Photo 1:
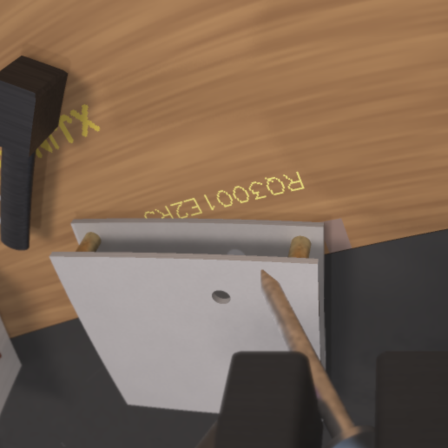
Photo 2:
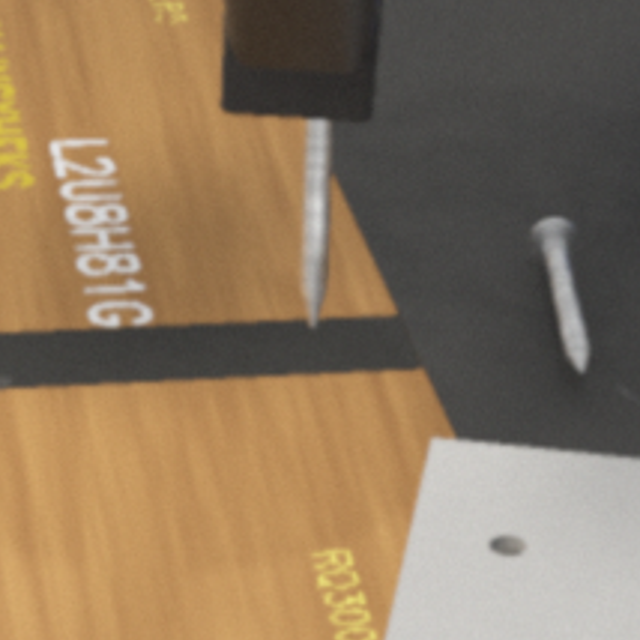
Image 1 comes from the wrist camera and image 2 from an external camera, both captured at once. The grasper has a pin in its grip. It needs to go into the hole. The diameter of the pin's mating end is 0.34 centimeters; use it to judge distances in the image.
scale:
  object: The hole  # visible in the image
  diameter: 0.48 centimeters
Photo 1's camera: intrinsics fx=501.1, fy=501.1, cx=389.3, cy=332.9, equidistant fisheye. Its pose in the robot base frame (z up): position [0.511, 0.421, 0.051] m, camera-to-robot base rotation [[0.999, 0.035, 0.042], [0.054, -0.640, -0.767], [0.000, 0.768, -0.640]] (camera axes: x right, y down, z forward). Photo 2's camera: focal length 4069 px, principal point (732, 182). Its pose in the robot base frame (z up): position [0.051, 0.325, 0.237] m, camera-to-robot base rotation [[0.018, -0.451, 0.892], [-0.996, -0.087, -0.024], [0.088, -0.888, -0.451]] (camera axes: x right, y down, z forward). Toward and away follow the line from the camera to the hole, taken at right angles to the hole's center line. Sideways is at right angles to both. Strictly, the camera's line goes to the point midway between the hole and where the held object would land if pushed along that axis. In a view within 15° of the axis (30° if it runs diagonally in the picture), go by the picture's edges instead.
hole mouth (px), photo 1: (221, 297)
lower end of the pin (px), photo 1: (261, 270)
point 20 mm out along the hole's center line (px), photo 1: (201, 364)
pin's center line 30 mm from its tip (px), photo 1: (327, 401)
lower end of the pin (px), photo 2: (312, 327)
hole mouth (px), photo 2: (507, 545)
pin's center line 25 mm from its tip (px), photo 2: (318, 125)
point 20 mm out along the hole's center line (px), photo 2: (518, 404)
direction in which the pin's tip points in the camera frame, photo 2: [-0.03, 1.00, 0.00]
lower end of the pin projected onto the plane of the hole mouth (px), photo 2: (306, 456)
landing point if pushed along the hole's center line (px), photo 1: (279, 207)
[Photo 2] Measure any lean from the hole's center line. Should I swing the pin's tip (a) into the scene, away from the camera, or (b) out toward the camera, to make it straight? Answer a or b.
a
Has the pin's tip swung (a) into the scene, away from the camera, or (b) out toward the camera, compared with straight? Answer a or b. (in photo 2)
b
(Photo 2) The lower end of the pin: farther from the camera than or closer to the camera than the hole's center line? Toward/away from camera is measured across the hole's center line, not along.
farther
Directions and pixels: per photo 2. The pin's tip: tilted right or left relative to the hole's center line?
right
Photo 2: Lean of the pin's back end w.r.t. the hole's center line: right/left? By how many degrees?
left, 2°
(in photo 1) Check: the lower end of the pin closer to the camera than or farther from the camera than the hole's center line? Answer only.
closer
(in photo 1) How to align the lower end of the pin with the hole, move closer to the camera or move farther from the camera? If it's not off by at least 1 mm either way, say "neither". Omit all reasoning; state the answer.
farther
